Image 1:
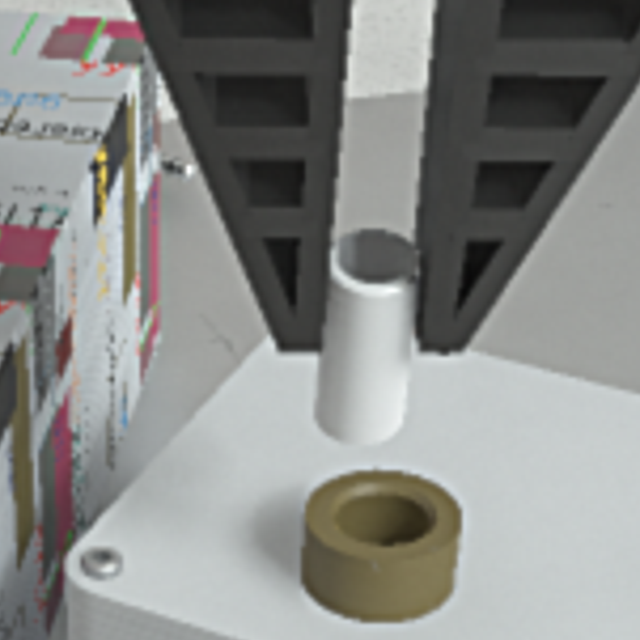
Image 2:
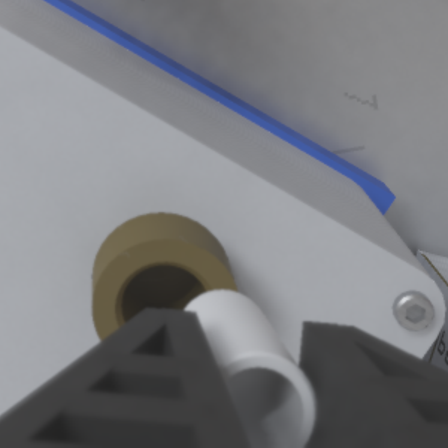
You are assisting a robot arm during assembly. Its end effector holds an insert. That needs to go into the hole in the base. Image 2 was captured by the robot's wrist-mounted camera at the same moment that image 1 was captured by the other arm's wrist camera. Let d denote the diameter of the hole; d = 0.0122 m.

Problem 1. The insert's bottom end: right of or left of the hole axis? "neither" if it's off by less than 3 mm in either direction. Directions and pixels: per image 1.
left
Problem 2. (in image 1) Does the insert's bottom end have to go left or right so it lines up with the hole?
right
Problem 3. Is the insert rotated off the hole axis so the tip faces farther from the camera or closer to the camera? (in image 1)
farther
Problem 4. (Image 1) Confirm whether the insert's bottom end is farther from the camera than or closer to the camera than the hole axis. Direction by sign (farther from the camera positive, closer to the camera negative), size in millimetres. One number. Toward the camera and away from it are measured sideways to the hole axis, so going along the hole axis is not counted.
-7.0
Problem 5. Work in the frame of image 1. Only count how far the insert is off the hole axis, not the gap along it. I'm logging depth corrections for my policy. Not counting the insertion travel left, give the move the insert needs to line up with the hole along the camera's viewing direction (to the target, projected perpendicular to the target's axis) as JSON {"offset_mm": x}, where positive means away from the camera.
{"offset_mm": 7.0}
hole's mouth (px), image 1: (383, 514)
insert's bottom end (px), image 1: (358, 413)
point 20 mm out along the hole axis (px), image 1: (396, 375)
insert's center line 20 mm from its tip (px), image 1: (371, 279)
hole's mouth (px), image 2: (165, 309)
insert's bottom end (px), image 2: (223, 336)
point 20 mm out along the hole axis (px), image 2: (176, 391)
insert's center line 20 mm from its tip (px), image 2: (253, 400)
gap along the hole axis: 18.8 mm
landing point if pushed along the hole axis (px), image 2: (205, 267)
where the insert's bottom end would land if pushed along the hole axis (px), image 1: (347, 543)
